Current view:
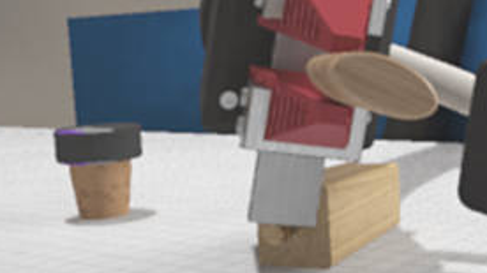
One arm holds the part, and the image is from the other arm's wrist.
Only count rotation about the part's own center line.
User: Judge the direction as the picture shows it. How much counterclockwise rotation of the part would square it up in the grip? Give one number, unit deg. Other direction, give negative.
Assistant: 14
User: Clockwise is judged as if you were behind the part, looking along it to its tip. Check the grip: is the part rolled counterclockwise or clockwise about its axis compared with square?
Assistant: Counterclockwise
